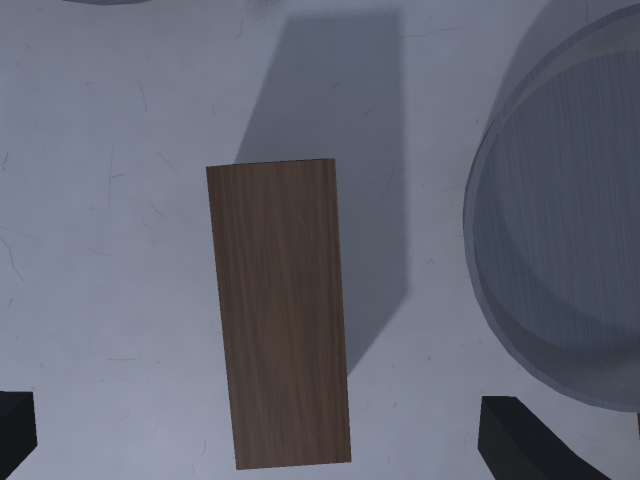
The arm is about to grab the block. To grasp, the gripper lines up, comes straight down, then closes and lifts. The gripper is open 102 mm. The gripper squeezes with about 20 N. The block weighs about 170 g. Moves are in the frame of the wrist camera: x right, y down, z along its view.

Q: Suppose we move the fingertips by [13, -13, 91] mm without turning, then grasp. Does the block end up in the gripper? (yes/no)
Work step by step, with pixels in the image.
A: Open fingertips: [196, 306] and [438, 310]
Their height above the table: 26 mm
Way in: clear.
The fingers overlap it by 33 mm from their tips.
Width at the pads: 43 mm
Once gripped, the pads press on it head-on.
Weight: about 170 g
Center of mass: [286, 298], 6 mm horizontally from the middle of where it's gripped
The pads can hold that.
Answer: yes
